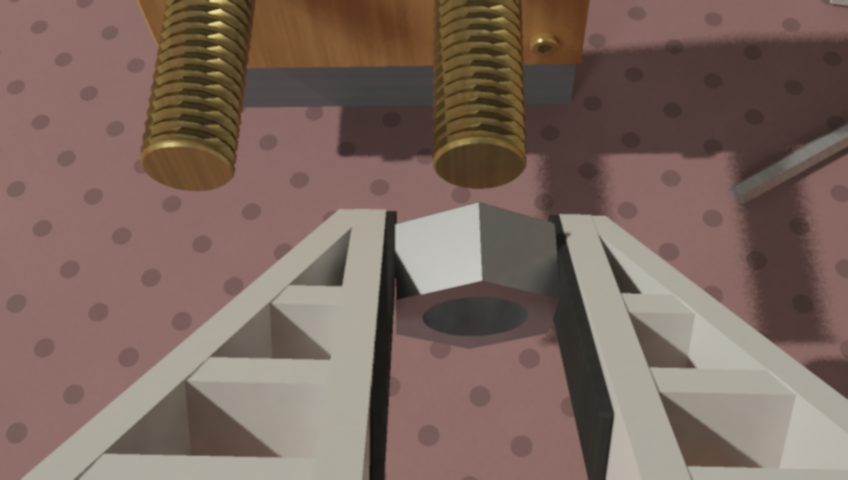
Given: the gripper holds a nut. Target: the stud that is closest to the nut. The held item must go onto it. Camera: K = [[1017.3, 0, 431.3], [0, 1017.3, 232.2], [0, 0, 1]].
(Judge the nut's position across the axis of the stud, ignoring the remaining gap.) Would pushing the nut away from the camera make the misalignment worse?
Yes
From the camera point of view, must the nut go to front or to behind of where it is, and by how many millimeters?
To front, 5 mm
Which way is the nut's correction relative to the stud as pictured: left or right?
Right
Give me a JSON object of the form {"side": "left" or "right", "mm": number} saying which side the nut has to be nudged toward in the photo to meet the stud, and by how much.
{"side": "right", "mm": 1}
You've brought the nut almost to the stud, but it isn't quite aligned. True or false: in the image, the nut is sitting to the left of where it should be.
True
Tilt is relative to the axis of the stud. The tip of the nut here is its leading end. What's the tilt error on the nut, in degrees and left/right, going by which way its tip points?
2° left
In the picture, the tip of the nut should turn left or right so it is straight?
right
